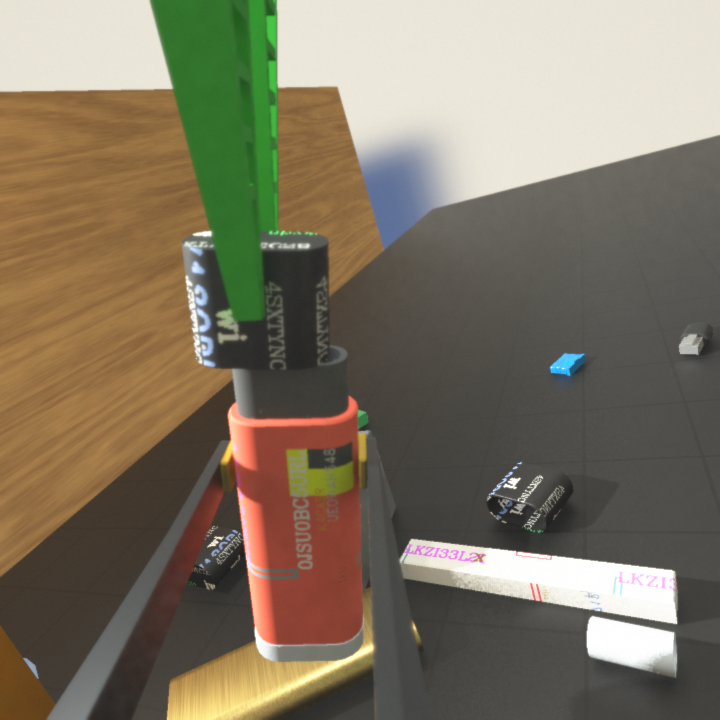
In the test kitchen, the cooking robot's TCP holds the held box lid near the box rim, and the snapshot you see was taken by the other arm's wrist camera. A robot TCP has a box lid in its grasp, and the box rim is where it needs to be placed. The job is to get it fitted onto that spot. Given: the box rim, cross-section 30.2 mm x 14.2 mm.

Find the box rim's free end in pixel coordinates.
[289, 355]
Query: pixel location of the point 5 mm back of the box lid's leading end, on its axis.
[262, 336]
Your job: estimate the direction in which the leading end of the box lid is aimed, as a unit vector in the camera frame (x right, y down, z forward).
[-0.02, 0.90, 0.44]
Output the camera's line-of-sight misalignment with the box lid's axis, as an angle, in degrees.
65°
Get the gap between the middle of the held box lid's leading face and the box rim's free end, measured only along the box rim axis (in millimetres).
1 mm
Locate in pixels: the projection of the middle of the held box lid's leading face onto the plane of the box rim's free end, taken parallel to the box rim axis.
[264, 358]
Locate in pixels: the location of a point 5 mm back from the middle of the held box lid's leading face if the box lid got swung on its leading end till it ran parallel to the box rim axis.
[262, 335]
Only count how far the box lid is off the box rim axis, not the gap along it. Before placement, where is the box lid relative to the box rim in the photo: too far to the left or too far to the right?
It's too far to the left.
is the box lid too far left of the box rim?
yes
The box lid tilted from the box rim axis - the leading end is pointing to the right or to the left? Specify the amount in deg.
left, 1°
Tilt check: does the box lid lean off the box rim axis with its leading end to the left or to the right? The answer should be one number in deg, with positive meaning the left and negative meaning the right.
1
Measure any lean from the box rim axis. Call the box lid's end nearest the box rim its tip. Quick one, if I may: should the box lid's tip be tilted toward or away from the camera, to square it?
Toward
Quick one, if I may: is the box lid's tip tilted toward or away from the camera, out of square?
Away
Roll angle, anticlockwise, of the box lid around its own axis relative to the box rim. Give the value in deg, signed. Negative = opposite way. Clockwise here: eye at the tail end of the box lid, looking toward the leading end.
0
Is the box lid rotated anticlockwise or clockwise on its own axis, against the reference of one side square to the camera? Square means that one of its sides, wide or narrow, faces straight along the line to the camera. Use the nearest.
clockwise
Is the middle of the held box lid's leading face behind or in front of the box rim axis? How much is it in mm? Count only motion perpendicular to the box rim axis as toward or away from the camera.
0 mm
